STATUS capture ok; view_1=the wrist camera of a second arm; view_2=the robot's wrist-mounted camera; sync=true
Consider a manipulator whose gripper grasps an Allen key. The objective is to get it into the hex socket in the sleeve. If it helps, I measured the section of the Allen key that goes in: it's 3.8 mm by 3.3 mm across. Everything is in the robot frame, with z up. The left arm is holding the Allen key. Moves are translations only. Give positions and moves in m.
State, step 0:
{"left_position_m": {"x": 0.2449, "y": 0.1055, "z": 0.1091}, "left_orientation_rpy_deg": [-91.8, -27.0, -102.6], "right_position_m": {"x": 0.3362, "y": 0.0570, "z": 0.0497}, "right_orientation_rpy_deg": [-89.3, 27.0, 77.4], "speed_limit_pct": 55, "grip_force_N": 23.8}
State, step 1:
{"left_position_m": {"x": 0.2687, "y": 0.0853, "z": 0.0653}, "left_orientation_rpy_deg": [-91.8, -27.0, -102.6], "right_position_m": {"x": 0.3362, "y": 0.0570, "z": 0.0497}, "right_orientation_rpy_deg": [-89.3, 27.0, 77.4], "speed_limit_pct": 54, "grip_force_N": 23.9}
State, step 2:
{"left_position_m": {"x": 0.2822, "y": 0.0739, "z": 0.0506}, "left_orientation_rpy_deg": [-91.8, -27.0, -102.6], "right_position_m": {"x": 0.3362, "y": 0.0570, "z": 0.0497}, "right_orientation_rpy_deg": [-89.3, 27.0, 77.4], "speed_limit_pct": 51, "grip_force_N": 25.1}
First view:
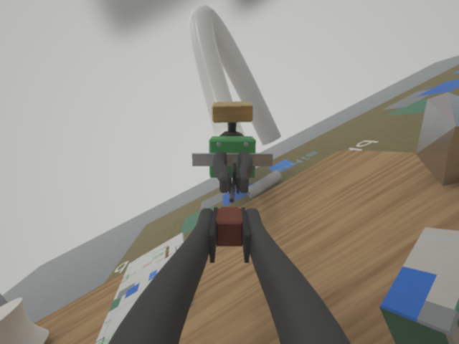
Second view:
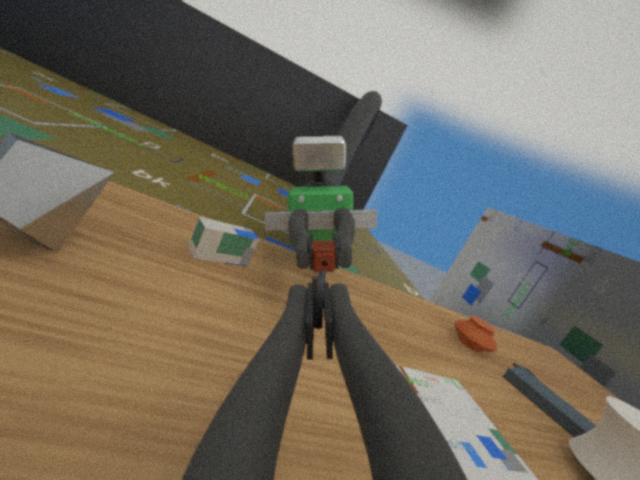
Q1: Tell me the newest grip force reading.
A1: 25.1 N
